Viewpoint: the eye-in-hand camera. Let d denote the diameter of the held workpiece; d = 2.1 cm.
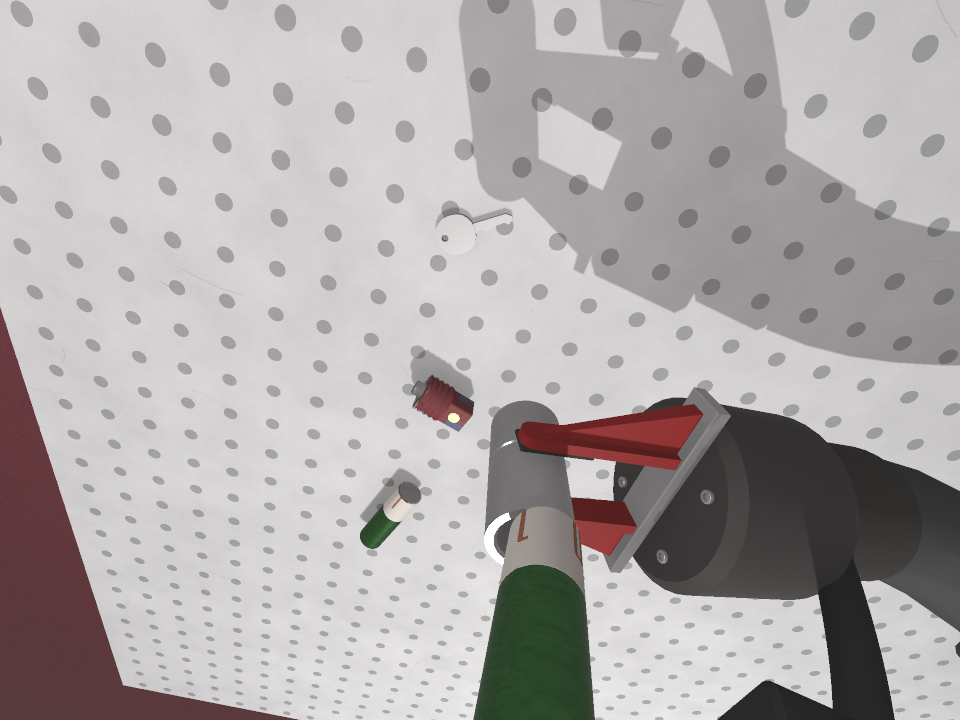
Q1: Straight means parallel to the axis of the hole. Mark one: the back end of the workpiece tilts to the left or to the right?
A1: left

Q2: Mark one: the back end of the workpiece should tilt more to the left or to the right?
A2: right

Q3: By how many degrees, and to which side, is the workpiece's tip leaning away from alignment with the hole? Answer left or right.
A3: 5.1 degrees, right

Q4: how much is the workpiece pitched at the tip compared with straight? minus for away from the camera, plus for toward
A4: -17.3°

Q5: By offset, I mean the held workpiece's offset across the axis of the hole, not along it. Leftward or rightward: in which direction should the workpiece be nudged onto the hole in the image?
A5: Leftward

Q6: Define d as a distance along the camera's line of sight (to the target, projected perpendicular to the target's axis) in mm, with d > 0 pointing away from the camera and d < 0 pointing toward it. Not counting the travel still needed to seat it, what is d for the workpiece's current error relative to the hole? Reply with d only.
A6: -7.9
